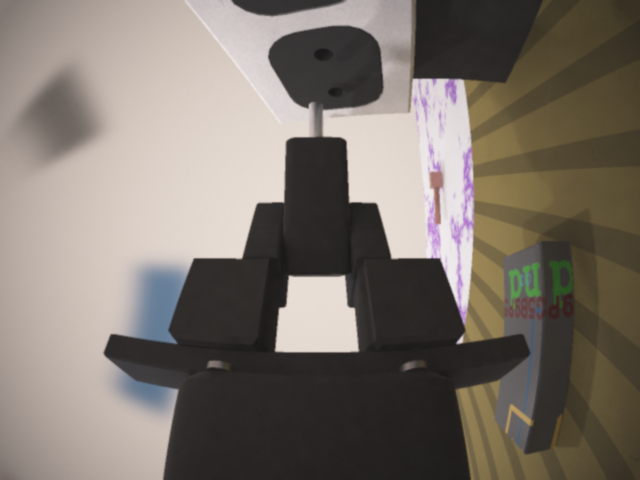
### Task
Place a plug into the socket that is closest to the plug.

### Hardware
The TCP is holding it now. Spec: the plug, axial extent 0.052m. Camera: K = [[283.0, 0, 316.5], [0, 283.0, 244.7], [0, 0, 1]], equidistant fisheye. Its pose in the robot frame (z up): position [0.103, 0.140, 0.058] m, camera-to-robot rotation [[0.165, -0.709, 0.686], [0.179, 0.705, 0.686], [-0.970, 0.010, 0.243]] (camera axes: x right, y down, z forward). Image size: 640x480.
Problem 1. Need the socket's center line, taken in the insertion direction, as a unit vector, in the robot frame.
[0.79, -0.62, 0.00]

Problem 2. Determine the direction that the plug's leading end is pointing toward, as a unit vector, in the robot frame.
[0.79, -0.61, 0.03]

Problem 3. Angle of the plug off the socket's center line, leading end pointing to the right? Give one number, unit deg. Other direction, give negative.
-2

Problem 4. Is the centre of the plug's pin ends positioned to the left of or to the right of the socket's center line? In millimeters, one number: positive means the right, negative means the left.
-4.4

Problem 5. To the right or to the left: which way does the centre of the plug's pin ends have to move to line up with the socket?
right

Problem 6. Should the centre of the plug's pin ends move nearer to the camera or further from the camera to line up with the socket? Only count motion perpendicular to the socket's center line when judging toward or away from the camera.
nearer

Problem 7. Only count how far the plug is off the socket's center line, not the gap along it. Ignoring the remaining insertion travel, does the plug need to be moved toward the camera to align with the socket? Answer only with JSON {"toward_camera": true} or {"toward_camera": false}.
{"toward_camera": true}

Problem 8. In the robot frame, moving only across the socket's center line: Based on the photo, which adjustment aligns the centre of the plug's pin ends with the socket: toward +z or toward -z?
-z

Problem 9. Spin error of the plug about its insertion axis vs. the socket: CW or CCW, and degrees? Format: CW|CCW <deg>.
CW 14

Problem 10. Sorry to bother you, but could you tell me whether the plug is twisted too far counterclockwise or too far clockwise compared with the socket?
Clockwise

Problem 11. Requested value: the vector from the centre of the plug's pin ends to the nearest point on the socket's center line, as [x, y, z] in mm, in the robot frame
[-8.2, -10.4, -7.7]

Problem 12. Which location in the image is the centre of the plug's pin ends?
(316,120)

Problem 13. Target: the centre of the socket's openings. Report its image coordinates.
(330,74)

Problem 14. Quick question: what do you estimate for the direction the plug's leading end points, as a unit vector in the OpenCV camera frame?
[-0.01, -0.99, 0.13]

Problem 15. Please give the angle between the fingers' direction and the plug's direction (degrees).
39

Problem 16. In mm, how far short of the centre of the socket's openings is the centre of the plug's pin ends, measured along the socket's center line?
8.4 mm

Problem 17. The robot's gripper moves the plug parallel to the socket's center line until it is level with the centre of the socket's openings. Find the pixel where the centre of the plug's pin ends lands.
(316,100)

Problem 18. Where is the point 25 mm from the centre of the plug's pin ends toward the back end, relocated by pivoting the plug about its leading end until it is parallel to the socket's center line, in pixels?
(314,188)

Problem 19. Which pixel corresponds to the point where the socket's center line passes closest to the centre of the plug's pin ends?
(330,95)
